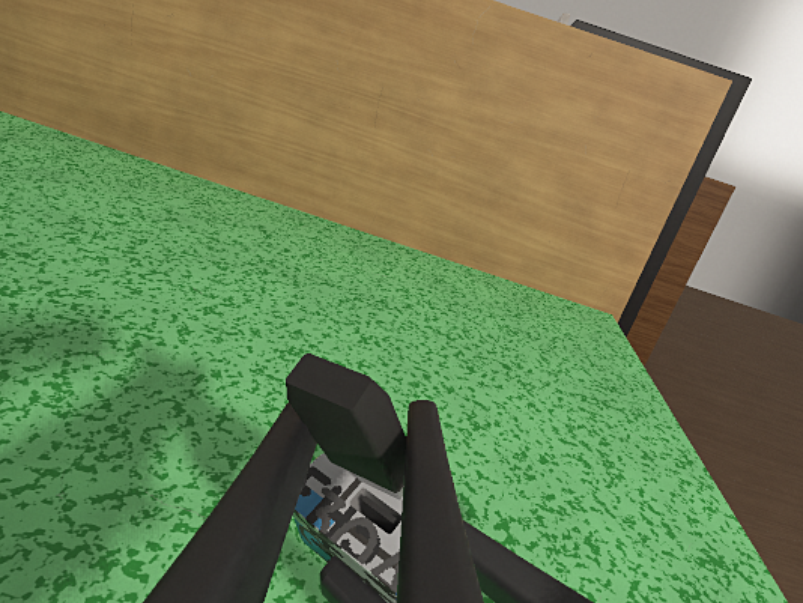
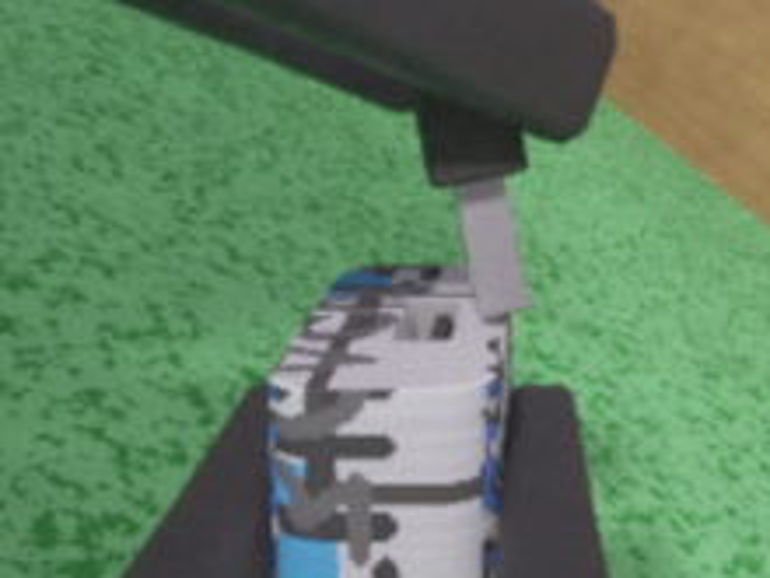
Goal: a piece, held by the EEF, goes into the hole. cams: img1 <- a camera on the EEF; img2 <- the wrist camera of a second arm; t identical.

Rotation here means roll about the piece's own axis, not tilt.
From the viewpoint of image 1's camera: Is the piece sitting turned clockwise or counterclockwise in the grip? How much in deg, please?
28 degrees clockwise
